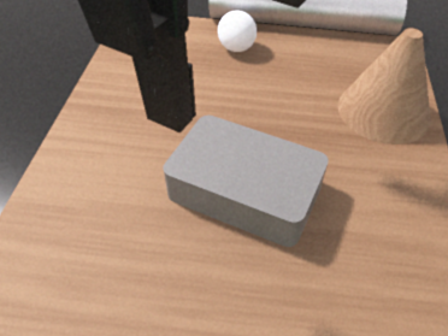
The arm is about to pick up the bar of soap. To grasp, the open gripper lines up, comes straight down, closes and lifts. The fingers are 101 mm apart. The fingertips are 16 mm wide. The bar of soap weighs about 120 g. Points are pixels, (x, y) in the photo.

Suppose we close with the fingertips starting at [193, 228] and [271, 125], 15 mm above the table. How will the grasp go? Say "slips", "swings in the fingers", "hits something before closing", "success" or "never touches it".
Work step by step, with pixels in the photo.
Way in: clear.
The fingers overlap it by 12 mm from their tips.
Width at the pads: 60 mm
Once gripped, the pads press on it about 5° from head-on.
Weight: about 120 g
Center of mass: [246, 177], 7 mm horizontally from the middle of where it's gripped
The pads can hold that.
Answer: success
